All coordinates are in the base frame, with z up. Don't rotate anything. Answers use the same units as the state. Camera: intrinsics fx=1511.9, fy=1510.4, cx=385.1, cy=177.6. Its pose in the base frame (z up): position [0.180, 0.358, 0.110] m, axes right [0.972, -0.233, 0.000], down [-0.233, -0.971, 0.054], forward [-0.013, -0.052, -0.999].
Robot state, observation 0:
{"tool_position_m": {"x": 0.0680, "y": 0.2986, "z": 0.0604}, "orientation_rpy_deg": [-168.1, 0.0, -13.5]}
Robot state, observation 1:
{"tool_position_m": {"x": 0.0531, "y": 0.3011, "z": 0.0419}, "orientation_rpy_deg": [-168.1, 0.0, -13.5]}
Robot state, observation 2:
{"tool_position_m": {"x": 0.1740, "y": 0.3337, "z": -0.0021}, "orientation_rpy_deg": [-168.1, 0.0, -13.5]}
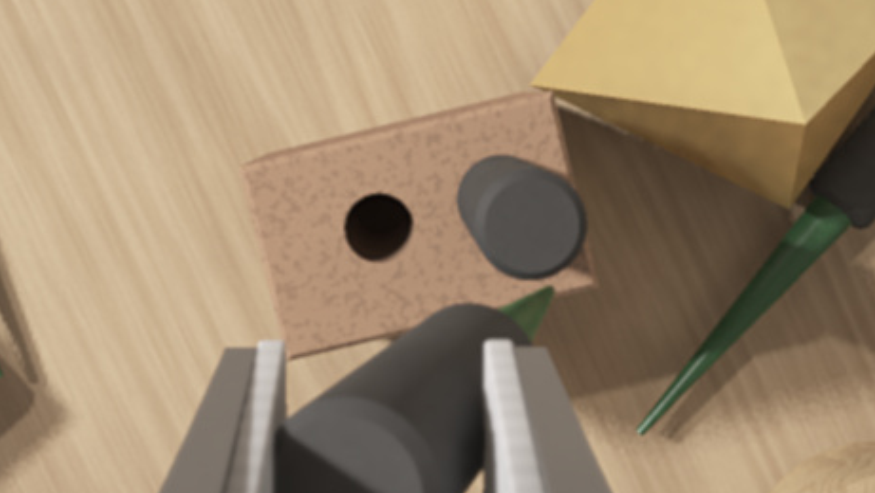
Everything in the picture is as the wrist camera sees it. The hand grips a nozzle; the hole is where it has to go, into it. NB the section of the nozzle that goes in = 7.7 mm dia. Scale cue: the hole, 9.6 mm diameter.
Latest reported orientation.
[-168.1, 0.0, -13.5]
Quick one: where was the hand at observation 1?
{"x": 0.0531, "y": 0.3011, "z": 0.0419}
